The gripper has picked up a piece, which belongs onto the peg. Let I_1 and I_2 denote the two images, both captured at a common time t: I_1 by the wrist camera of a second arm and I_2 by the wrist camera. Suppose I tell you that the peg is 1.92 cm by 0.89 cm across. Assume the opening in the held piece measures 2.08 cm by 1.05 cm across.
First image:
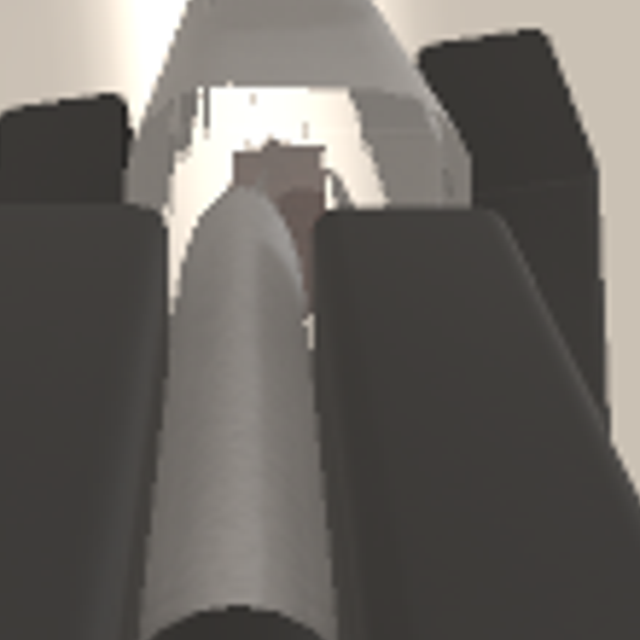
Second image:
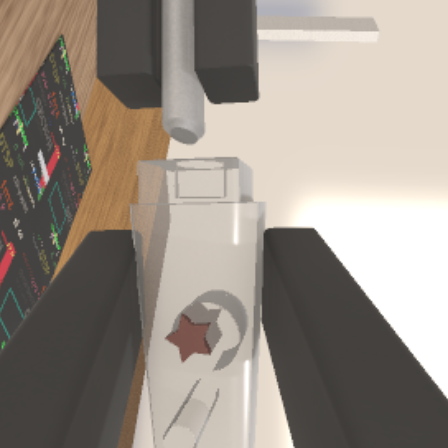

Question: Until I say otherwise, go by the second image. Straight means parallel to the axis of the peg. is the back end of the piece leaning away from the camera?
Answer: yes
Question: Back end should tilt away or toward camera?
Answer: toward
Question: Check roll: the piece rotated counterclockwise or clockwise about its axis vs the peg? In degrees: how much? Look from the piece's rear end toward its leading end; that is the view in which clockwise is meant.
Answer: Counterclockwise, 2.1°
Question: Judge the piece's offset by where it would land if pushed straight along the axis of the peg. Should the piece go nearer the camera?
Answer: No
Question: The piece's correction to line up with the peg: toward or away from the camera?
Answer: Away
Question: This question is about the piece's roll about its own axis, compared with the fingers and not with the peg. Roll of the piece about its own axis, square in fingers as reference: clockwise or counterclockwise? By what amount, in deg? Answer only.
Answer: Counterclockwise, 11.3°
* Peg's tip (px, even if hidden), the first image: (240, 313)
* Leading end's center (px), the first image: (298, 318)
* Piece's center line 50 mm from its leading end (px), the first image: (279, 96)
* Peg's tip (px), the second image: (184, 136)
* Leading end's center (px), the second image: (201, 164)
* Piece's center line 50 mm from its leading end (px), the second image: (206, 396)
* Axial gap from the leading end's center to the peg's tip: 7.3 mm
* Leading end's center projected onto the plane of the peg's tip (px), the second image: (200, 132)
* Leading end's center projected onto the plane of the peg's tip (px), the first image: (301, 354)
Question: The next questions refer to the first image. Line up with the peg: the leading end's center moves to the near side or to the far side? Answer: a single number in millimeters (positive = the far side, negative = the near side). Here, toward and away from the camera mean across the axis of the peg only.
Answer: -3.2
